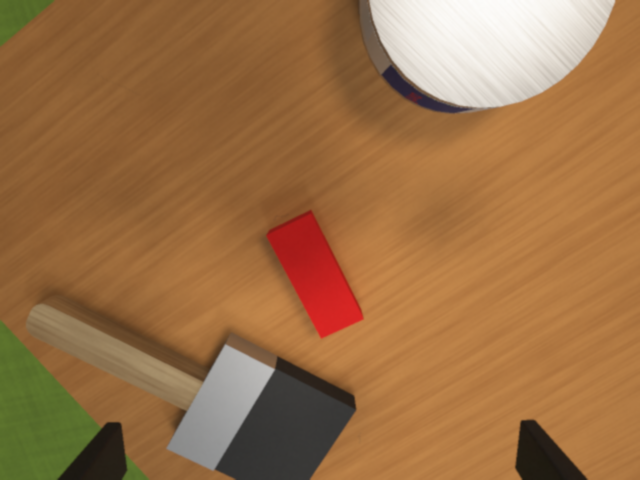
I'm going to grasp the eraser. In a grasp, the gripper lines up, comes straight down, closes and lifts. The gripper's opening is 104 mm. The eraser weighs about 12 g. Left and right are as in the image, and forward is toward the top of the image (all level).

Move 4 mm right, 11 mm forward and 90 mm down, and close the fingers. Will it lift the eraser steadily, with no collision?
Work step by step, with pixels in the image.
Open fingertips: (218, 291) and (440, 289)
Their height above the table: 6 mm
Way in: clear.
The fingers overlap it by 6 mm from their tips.
Width at the pads: 30 mm
Once gripped, the pads press on it head-on.
Weight: about 12 g
Center of mass: (316, 274), 9 mm horizontally from the middle of where it's gripped
The pads can hold that.
Answer: Yes
